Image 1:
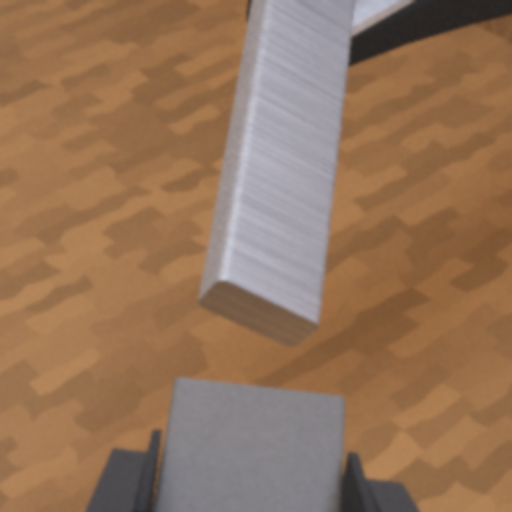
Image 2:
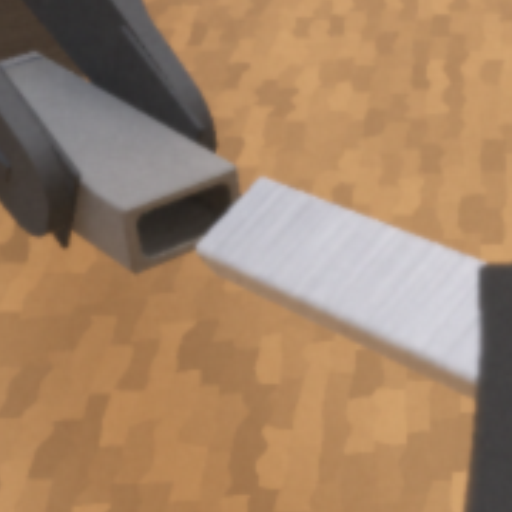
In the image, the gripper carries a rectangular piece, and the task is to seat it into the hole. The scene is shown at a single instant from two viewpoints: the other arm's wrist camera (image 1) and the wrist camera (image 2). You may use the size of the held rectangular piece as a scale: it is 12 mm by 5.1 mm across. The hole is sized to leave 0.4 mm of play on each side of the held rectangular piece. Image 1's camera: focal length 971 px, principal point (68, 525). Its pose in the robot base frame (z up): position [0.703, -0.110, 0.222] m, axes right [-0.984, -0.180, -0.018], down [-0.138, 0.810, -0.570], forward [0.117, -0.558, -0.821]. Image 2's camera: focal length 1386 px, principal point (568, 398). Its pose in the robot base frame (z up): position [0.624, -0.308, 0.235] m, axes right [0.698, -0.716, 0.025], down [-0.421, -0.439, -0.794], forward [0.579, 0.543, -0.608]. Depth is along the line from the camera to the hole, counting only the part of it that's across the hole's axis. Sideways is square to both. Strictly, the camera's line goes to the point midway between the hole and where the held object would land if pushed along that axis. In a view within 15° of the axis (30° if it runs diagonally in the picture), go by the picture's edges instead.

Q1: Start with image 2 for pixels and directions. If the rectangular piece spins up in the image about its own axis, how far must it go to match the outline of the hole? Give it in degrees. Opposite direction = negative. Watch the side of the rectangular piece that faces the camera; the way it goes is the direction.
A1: 26.8
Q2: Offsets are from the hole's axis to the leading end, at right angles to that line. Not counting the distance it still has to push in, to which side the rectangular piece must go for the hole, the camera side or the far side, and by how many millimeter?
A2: To the far side, 2 mm.
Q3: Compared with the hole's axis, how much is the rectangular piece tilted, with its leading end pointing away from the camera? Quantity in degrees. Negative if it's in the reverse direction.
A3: 7.1
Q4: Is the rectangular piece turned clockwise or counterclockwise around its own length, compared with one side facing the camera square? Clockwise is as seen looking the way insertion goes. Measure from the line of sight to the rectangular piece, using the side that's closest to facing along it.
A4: clockwise
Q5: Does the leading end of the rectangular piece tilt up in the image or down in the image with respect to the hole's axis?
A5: down
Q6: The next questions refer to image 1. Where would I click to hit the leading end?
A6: (258, 314)
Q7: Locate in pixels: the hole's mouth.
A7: (253, 414)
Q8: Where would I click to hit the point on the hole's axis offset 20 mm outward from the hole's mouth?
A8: (267, 276)
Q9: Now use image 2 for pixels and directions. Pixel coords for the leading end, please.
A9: (240, 226)
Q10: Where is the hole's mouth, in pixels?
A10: (187, 220)
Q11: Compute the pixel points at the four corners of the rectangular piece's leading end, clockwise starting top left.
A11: (263, 173), (287, 204), (218, 278), (192, 249)
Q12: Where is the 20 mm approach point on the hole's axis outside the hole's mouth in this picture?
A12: (287, 283)
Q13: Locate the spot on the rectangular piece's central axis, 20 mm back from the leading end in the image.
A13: (343, 270)
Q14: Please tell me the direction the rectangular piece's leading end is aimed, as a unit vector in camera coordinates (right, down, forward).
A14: [-0.69, -0.31, 0.65]
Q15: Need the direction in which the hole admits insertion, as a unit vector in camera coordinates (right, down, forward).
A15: [-0.72, -0.43, 0.55]
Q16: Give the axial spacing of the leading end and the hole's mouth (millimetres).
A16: 11
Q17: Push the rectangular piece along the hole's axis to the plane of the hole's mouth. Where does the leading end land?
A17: (188, 194)
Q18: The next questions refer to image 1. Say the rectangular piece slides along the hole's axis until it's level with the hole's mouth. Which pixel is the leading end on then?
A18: (249, 392)
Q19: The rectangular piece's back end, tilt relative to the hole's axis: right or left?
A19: right
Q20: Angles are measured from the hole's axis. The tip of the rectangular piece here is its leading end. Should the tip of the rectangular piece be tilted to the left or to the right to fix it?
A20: The tip should be tilted to the right.
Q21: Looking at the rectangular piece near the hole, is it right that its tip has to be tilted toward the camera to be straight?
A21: Yes
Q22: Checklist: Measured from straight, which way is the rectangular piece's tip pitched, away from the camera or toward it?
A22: The tip is pitched 8.2° away from the camera.
